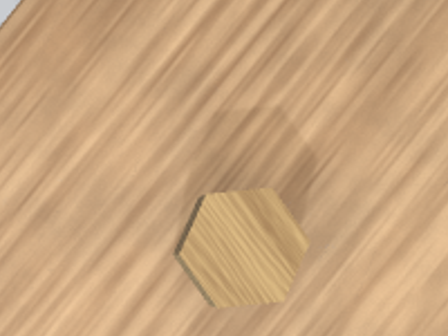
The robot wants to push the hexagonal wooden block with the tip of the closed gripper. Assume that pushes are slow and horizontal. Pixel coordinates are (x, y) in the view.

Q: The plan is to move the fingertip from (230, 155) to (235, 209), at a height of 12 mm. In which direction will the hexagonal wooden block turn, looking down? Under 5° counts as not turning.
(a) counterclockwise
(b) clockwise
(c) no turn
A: c
